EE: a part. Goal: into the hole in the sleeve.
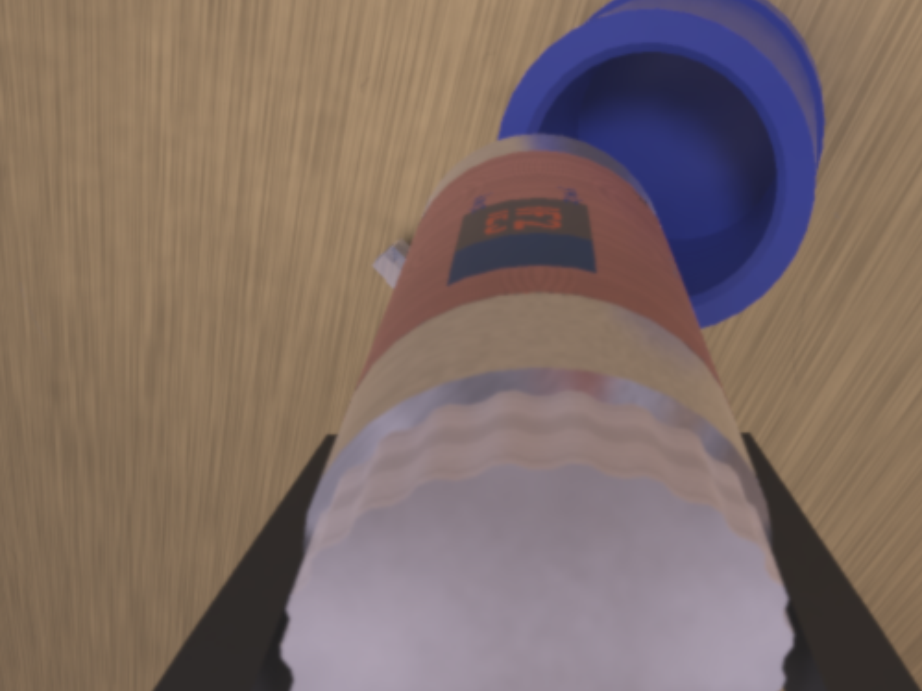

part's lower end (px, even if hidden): [541, 256]
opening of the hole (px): [648, 189]
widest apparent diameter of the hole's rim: 253 px
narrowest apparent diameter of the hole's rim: 245 px
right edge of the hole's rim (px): [775, 197]
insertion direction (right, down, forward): [0.22, -0.52, 0.83]
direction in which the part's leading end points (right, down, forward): [-0.06, -0.53, 0.85]
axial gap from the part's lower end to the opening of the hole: 18.6 mm
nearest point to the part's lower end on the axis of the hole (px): [632, 215]
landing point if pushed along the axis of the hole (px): [563, 228]

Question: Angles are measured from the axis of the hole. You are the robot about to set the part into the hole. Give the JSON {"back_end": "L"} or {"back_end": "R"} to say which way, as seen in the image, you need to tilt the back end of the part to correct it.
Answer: {"back_end": "L"}

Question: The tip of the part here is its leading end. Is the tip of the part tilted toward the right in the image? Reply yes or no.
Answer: no

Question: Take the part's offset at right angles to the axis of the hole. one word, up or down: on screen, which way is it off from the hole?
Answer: down

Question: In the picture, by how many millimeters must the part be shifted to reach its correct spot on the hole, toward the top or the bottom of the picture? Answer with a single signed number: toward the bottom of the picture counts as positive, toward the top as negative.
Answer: -10.6 mm
